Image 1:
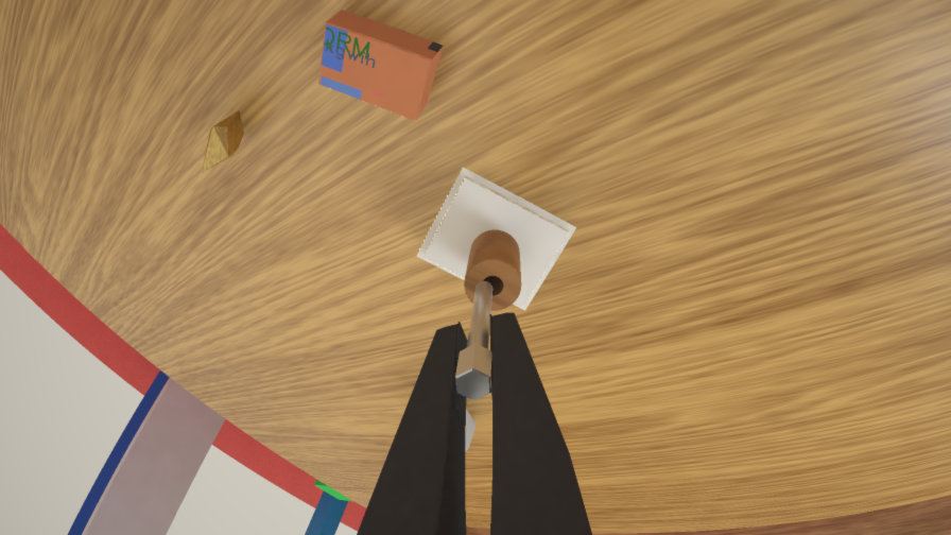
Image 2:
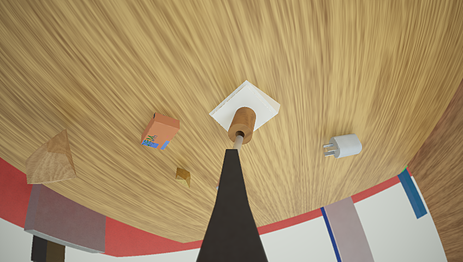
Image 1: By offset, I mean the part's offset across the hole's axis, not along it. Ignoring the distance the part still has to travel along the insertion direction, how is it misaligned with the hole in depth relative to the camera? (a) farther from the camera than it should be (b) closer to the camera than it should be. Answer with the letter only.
a
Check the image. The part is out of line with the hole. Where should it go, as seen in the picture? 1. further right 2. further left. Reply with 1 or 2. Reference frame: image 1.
1
